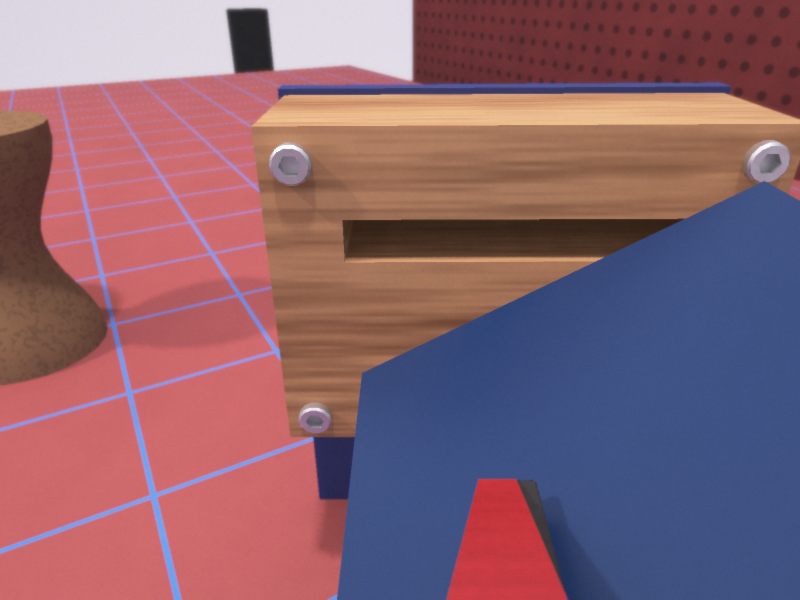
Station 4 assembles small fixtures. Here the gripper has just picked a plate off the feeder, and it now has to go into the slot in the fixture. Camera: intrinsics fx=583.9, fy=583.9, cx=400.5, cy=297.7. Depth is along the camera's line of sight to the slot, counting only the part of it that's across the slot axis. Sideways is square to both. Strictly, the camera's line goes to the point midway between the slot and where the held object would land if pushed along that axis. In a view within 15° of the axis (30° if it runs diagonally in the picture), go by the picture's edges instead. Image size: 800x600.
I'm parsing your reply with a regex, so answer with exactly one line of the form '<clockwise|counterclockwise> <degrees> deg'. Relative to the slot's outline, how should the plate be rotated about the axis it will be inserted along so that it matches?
clockwise 30 deg

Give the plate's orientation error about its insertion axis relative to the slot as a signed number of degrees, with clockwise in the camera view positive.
-30°

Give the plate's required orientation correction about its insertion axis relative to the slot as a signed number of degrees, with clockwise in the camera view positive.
30°

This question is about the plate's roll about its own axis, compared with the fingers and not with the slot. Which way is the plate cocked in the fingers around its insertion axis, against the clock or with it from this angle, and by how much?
Against the clock, 30°

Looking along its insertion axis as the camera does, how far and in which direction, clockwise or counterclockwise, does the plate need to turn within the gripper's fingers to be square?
It needs to turn 30° clockwise in the fingers.

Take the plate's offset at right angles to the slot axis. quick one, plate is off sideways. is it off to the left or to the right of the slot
to the left

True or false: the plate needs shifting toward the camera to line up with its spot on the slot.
True

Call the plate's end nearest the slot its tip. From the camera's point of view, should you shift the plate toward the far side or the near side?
The near side
